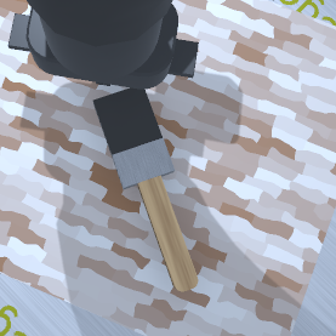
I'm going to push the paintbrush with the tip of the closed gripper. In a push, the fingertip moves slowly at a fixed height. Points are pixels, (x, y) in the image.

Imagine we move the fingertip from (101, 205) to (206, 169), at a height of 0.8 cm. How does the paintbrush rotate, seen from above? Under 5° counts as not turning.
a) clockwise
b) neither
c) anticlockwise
c
